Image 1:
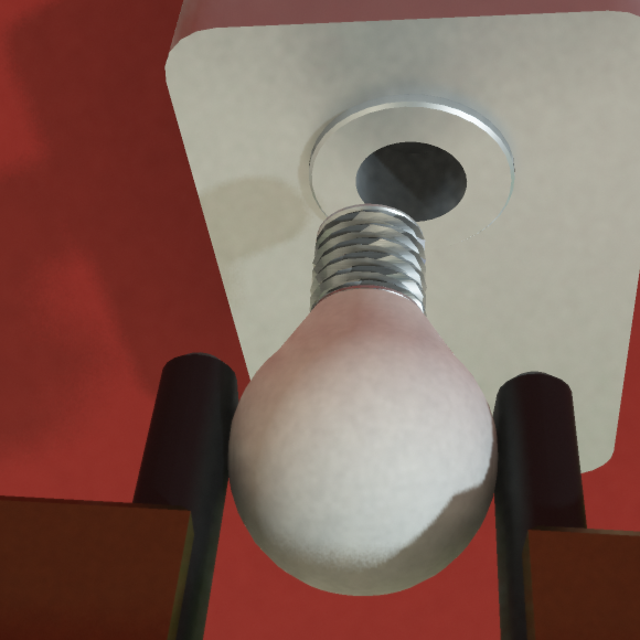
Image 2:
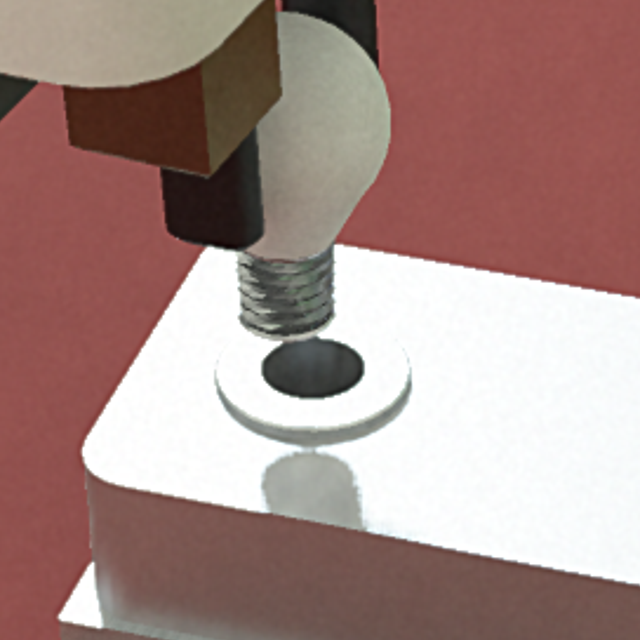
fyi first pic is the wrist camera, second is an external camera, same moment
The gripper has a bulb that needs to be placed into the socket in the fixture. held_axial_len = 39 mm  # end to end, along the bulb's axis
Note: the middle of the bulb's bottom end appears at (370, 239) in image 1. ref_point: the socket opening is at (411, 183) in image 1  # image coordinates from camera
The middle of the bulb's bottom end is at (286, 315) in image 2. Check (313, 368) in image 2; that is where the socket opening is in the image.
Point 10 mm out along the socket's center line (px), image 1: (409, 247)
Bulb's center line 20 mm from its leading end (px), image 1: (365, 394)
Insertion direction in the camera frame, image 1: [0.04, -0.73, 0.68]
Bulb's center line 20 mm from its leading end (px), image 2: (283, 171)
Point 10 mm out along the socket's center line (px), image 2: (311, 300)
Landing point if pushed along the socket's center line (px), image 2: (288, 385)
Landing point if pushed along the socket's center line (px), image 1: (374, 173)
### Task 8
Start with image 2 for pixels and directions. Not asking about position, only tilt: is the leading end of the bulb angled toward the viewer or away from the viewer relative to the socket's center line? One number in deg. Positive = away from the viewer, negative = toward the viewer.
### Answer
-1
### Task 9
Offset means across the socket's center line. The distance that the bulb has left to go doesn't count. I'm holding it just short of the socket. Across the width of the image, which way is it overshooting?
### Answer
To the left.
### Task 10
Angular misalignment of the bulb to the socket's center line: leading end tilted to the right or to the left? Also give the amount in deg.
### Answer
0 degrees
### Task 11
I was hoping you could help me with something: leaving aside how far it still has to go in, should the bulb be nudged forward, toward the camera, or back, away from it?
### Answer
back
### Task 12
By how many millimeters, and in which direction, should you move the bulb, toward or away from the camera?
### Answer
3.3 mm away from the camera
